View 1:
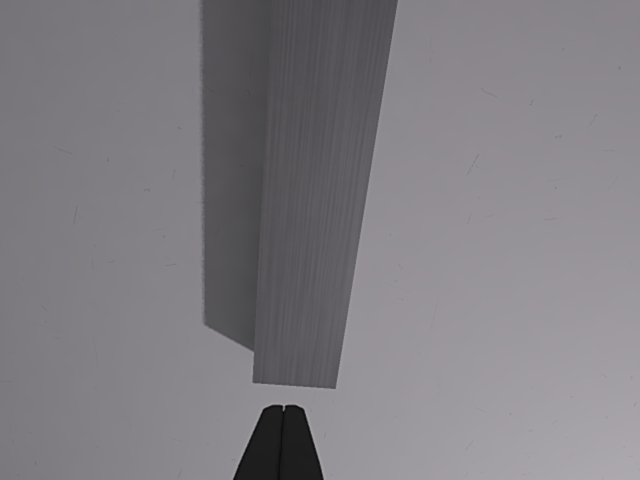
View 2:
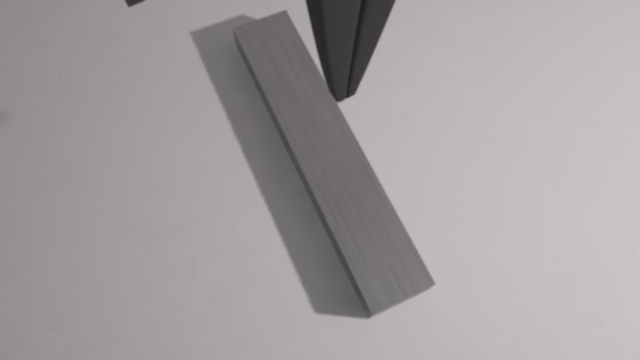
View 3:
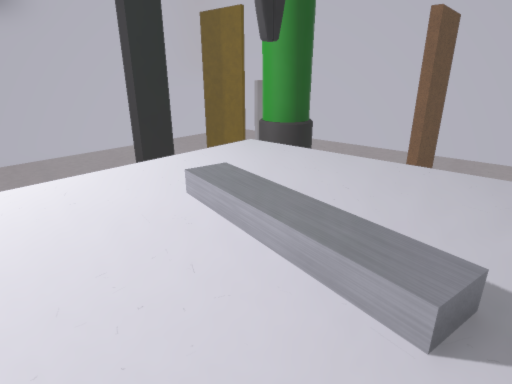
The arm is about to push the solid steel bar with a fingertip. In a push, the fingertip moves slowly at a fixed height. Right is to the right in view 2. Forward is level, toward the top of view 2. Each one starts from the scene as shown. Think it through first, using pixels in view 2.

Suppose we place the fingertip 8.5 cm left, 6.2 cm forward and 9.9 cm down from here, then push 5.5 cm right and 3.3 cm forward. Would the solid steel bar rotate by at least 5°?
Center of mass: (323, 150)
Path: (197, 93) to (284, 52)
Looking along the push, its line passes 7.5 cm left of the center of mass.
Pushing on the left turns it clockwise.
Answer: Yes

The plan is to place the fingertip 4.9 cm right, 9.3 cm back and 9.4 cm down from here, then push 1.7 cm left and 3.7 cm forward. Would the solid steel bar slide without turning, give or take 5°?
Center of mass: (323, 150)
Path: (428, 349) to (390, 276)
The line of the push goes through the center of mass.
That leaves almost no lever to turn it.
Answer: Yes
